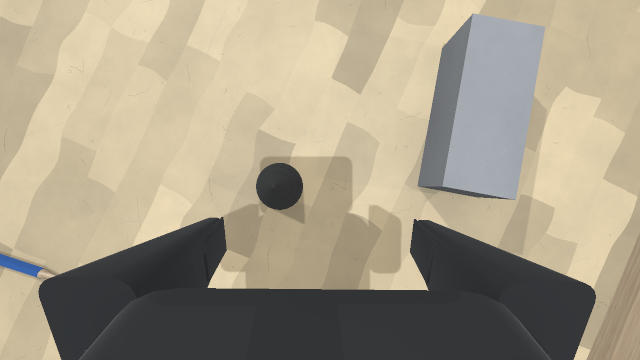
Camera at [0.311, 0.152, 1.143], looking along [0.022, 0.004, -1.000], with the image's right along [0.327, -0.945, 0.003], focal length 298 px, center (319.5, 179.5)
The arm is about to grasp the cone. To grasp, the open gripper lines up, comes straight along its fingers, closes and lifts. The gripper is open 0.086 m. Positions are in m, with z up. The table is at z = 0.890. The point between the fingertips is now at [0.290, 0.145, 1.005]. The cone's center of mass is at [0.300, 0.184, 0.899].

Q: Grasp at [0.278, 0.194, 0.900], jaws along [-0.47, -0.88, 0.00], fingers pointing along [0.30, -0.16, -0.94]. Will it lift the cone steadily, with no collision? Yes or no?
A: No
